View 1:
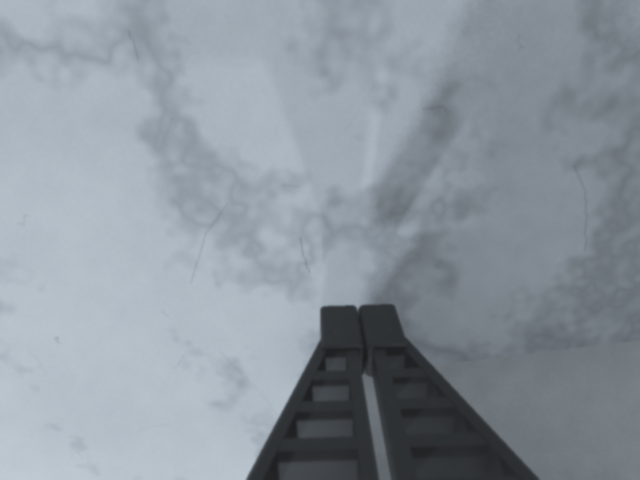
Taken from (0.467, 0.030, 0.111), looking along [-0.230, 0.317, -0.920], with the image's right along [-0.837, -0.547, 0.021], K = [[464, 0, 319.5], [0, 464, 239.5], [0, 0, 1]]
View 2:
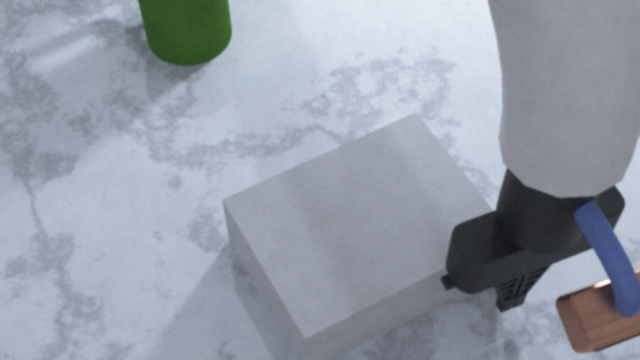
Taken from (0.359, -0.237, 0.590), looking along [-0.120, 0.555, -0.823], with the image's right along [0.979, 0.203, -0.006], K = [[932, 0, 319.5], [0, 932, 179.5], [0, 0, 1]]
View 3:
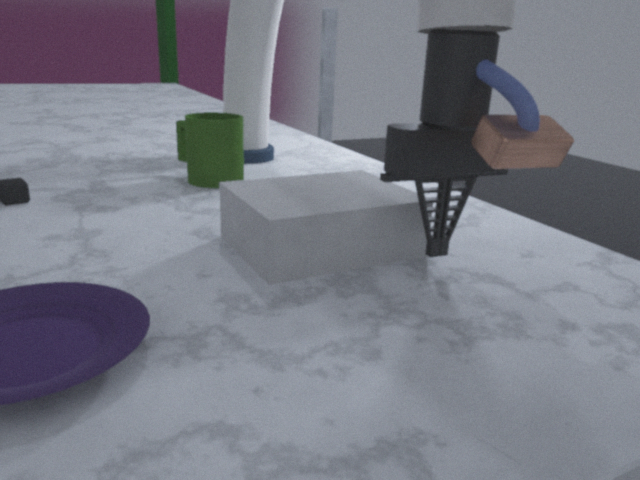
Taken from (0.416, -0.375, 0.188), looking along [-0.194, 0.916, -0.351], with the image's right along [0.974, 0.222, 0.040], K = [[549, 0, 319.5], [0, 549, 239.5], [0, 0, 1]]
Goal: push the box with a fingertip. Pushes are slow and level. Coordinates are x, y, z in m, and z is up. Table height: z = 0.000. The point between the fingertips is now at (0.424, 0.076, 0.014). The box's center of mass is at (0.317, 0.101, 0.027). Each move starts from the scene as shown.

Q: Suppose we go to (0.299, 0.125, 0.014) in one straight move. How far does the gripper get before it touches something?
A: About 0.027 m

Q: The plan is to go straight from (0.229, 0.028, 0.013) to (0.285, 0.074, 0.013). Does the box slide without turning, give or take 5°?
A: Yes

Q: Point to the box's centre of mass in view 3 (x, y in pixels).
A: (322, 218)

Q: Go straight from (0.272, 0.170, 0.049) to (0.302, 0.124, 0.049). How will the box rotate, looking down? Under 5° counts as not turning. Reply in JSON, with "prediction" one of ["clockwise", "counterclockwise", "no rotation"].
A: {"prediction": "no rotation"}

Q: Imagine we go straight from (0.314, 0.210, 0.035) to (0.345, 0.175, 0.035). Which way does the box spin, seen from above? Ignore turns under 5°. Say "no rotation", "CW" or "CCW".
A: CW

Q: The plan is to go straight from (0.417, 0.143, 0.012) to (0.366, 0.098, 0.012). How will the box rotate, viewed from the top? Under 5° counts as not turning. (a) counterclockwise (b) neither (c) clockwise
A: c
